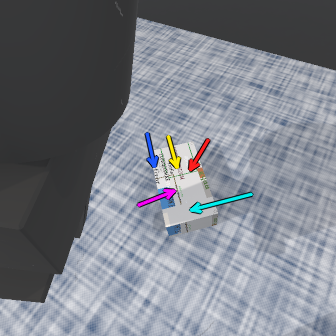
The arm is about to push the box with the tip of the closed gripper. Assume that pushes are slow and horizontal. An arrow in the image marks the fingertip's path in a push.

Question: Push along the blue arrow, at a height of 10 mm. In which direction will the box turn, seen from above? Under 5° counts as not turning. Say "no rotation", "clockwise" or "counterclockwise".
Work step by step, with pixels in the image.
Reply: The push goes from (147, 133) to (154, 165).
In the image, it goes mostly down.
The center of mass is at (181, 186).
The push's line passes left of the center of mass.
Pushing down, left of the center of mass, turns it counterclockwise.
Answer: counterclockwise
